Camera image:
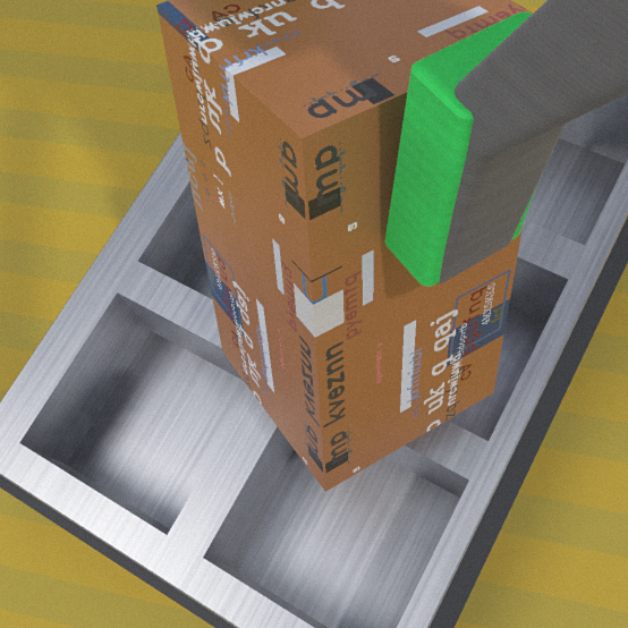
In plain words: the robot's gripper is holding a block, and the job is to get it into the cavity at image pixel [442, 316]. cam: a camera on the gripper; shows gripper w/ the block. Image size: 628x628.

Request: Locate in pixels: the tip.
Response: (353, 372)

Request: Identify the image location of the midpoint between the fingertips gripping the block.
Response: (343, 122)

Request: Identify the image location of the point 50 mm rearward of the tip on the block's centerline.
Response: (349, 195)

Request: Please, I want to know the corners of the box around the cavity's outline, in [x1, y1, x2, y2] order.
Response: [318, 206, 568, 441]

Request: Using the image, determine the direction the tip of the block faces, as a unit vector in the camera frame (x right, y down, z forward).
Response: [0.08, 0.69, 0.72]

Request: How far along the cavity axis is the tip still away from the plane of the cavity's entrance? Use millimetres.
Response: 12.2 mm

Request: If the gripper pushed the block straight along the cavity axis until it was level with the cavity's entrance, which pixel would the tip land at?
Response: (356, 386)

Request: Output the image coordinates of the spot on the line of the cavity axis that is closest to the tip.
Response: (444, 298)

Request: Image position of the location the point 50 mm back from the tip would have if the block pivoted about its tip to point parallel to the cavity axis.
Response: (335, 290)

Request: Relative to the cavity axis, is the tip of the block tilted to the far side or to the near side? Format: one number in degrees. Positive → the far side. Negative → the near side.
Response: -22

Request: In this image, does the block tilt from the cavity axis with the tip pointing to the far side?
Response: No

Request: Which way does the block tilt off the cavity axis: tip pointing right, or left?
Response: Left

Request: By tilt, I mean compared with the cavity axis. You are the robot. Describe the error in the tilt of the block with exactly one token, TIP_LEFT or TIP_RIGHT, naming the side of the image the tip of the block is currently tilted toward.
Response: TIP_LEFT

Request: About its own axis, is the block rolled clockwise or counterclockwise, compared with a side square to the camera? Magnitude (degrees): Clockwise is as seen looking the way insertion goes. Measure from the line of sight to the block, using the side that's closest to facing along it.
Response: Counterclockwise, 34°

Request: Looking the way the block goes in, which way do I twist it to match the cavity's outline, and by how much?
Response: Counterclockwise, 26°

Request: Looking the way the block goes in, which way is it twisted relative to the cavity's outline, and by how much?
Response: Clockwise, 26°

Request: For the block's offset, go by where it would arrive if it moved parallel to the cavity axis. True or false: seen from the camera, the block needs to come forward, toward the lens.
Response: False
